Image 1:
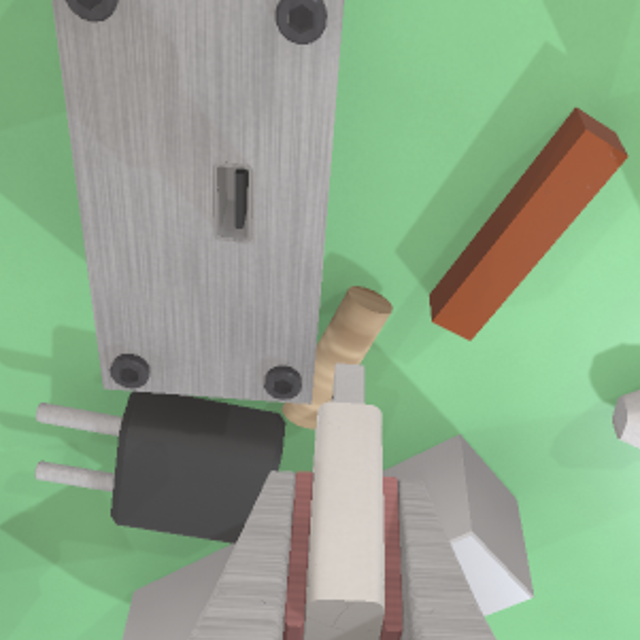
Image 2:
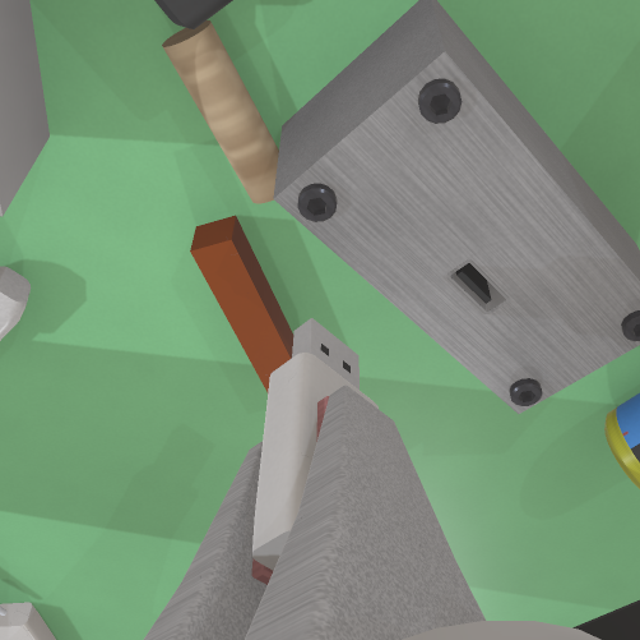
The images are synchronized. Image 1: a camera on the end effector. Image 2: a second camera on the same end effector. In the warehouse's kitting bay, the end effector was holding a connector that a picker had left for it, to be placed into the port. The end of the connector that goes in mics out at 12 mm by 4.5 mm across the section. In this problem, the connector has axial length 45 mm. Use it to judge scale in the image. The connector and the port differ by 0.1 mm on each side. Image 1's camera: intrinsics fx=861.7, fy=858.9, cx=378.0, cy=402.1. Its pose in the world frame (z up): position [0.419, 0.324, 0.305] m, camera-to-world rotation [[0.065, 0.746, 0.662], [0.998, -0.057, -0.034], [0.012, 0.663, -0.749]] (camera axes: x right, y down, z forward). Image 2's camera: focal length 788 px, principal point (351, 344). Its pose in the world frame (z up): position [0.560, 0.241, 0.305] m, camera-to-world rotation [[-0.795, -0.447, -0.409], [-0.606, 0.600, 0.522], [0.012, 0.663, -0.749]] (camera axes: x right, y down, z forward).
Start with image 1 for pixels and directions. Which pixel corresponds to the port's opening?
(232, 203)
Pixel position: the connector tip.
(346, 392)
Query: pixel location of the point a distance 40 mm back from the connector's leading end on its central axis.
(342, 606)
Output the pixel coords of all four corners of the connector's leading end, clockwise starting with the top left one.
(335, 362), (364, 364), (357, 420), (329, 418)
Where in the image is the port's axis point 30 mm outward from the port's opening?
(206, 316)
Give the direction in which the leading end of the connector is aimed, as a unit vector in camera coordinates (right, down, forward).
[-0.01, -0.67, 0.74]
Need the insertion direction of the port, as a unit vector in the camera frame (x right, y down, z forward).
[-0.01, -0.66, 0.75]
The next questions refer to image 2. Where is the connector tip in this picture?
(327, 343)
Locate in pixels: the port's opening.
(478, 287)
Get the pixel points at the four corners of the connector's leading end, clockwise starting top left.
(293, 330), (311, 316), (359, 355), (341, 368)
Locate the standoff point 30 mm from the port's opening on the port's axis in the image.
(502, 398)
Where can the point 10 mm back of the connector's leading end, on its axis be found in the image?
(325, 382)
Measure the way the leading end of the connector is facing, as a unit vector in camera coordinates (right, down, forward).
[0.00, -0.66, 0.75]
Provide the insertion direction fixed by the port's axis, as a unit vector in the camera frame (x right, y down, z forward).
[-0.01, -0.66, 0.75]
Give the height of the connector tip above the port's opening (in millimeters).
18.2 mm
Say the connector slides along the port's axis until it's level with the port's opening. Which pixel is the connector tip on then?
(328, 279)
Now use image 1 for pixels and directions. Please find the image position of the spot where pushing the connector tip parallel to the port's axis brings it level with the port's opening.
(348, 323)
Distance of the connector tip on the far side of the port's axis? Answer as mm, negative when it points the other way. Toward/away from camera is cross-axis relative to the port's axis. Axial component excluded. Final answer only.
20.3
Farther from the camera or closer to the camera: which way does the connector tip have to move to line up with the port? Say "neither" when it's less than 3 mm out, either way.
Closer
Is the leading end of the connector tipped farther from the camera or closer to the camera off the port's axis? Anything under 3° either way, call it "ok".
ok
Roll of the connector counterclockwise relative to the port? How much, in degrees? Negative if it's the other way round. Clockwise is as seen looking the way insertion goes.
0
